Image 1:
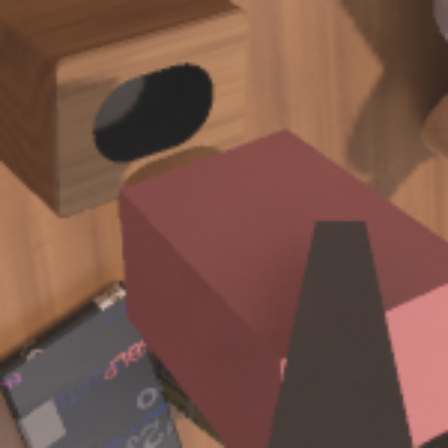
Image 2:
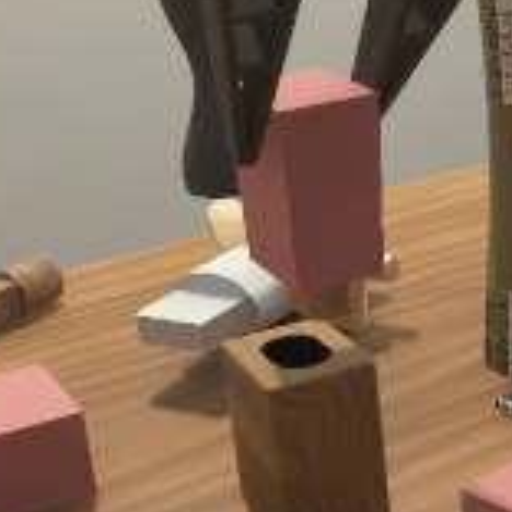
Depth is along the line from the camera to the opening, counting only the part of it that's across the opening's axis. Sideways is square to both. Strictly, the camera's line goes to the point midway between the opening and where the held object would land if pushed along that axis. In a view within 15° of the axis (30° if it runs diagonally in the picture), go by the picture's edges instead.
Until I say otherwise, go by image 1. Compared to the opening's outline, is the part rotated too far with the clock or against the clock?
against

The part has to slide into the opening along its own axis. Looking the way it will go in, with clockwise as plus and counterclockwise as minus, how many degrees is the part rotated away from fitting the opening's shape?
-3°

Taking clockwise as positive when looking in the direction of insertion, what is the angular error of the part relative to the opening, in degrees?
-3°

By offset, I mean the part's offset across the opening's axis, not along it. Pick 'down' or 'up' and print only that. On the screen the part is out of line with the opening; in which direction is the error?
down

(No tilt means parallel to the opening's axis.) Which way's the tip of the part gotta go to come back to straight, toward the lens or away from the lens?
Toward

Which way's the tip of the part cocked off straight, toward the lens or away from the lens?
Away

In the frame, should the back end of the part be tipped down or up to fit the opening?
up

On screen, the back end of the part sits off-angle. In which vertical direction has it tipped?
Down
